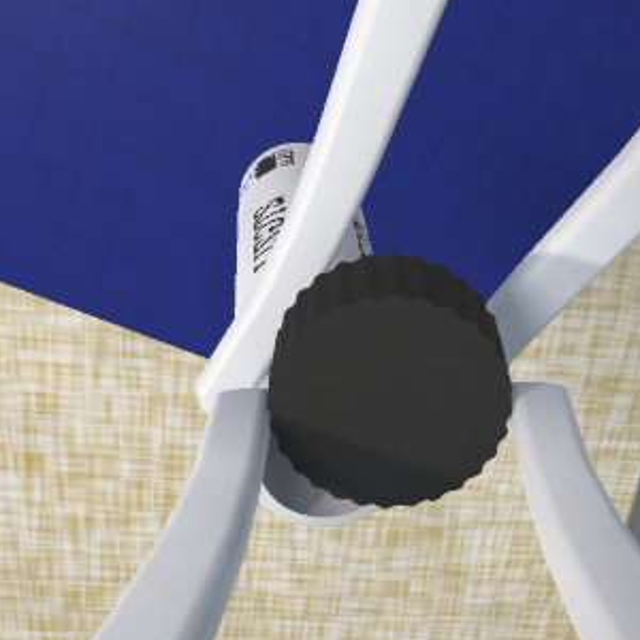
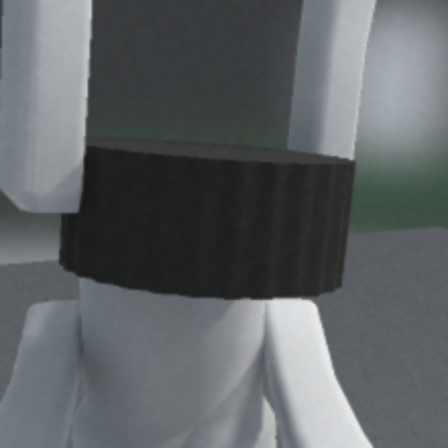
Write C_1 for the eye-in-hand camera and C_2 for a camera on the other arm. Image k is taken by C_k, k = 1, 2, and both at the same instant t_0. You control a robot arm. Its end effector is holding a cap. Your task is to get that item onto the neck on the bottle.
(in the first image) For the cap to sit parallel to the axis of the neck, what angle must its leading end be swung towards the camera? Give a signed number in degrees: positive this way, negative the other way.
1.2
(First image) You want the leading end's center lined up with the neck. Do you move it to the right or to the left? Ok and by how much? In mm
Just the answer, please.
10.3 mm left
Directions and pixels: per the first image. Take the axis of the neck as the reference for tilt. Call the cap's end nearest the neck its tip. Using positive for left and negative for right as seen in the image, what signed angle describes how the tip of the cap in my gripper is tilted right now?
-5.4°
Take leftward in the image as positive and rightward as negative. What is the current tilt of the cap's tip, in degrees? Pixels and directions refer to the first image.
-5.4°
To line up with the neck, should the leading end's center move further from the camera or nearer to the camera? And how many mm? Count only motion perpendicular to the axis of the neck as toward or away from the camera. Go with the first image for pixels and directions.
15.3 mm further
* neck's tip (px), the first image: (326, 463)
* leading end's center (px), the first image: (388, 359)
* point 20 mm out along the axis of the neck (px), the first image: (336, 554)
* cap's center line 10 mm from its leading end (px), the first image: (389, 398)
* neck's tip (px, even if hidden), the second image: (171, 249)
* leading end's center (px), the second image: (200, 270)
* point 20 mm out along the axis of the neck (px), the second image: (169, 79)
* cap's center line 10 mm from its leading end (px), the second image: (208, 173)
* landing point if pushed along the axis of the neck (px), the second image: (201, 284)
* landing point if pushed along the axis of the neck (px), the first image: (387, 354)
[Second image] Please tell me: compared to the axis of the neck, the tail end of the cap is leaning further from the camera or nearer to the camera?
further
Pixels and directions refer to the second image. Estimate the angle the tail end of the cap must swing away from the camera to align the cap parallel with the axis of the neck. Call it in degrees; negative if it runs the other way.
-2.9
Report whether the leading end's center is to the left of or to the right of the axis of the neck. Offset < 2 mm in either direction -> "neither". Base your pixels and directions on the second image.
right
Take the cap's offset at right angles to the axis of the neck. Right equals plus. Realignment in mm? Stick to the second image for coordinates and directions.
-3.2 mm
